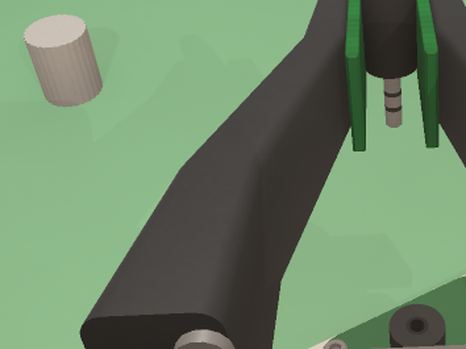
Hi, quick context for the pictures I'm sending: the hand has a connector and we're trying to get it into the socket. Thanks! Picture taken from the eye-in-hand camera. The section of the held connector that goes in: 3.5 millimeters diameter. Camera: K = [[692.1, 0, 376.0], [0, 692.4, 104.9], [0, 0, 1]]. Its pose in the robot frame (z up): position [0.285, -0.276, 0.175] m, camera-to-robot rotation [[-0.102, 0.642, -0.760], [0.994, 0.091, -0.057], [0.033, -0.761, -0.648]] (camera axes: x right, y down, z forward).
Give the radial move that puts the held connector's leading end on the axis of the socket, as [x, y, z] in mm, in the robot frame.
[3.1, 3.7, 0.8]
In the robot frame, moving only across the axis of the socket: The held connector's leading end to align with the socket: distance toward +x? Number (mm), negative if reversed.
3.1
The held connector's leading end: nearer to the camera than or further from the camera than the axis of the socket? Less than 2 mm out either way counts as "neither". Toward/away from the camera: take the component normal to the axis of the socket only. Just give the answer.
further
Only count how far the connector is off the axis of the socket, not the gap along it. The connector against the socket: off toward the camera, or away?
away
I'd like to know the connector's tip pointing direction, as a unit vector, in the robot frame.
[0.14, 0.10, -0.98]
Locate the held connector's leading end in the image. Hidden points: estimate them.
x=394, y=124
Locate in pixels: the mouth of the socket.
x=417, y=325
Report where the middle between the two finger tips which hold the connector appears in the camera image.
x=389, y=27
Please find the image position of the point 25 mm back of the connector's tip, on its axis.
x=389, y=15
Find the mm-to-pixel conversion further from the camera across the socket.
3.2
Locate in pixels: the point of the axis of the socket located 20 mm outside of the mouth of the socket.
x=415, y=267
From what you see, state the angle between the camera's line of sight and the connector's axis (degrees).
57°
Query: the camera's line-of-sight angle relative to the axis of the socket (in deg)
41°
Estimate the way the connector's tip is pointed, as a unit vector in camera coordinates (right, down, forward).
[0.05, 0.85, 0.52]
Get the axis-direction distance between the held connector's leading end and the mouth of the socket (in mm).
57.7 mm
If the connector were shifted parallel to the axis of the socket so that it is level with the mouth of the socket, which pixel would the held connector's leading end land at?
x=403, y=315
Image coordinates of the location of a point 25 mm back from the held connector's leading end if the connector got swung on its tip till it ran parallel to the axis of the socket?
x=389, y=15
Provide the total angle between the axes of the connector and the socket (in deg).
0°
